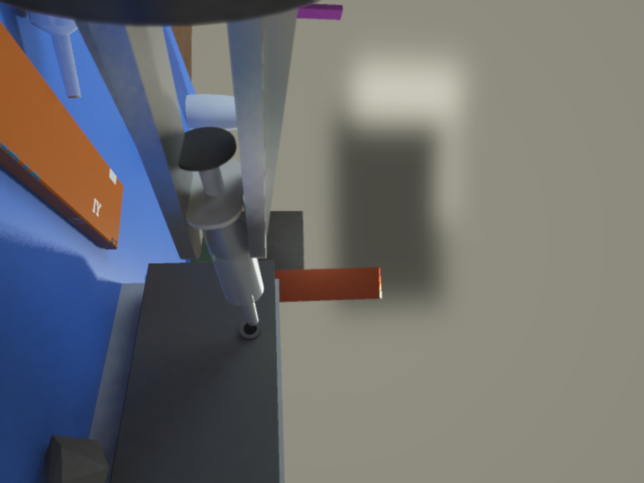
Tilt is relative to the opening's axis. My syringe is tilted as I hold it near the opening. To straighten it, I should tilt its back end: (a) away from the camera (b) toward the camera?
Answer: b
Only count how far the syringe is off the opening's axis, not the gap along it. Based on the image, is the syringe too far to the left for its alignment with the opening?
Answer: No
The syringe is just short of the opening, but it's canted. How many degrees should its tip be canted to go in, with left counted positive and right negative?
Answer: +5°
